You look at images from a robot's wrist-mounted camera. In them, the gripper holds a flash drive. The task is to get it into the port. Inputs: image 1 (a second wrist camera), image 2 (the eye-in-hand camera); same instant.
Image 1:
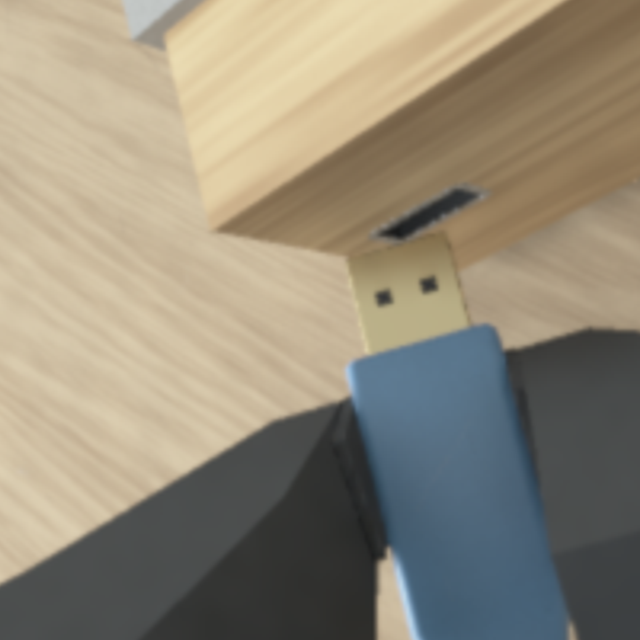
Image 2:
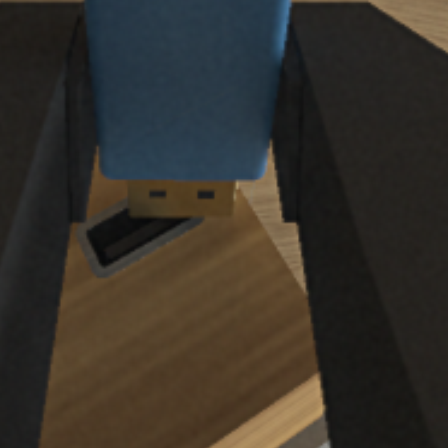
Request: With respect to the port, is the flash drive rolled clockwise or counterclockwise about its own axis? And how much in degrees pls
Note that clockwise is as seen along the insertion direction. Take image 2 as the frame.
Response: 30° clockwise
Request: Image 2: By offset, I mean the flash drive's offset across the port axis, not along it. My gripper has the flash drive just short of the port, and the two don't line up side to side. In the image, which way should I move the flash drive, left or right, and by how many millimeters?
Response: Left, 4.7 mm
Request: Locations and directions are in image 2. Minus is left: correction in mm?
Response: -4.7 mm
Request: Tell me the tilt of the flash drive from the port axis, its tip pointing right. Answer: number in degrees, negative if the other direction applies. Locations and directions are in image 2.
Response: -1
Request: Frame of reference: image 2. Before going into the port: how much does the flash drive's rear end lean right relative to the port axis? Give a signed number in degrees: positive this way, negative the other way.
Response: 1
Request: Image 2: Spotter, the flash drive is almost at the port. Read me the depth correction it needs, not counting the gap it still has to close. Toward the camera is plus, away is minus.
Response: +1.6 mm
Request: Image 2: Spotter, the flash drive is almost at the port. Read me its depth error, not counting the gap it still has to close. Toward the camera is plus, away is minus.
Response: -1.6 mm
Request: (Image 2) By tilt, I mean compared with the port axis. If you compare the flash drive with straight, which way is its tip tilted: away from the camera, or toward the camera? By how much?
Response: Toward the camera, 2 degrees
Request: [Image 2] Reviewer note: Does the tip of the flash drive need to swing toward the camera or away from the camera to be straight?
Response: The tip needs to swing 2° away from the camera.
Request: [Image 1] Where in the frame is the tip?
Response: (397, 249)
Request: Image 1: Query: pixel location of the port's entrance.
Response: (428, 214)
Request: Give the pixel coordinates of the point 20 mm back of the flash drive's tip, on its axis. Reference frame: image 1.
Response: (440, 415)
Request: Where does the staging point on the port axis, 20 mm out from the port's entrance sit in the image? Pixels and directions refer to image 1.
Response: (474, 380)
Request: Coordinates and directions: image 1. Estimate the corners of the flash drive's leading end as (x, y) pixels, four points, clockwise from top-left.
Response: (343, 259), (445, 229), (450, 240), (352, 269)
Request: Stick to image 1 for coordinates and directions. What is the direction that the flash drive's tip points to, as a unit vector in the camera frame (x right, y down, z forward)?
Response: [-0.24, -0.96, 0.15]
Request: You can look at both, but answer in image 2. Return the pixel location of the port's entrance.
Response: (141, 223)
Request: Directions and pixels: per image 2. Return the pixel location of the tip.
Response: (181, 198)
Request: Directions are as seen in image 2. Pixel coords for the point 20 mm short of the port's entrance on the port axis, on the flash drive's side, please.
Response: (134, 140)
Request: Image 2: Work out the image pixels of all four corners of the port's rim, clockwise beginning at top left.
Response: (84, 231), (177, 179), (197, 214), (102, 269)
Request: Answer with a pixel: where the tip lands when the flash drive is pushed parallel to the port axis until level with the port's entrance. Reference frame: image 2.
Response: (181, 206)
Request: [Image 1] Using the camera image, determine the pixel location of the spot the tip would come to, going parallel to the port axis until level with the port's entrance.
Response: (392, 232)
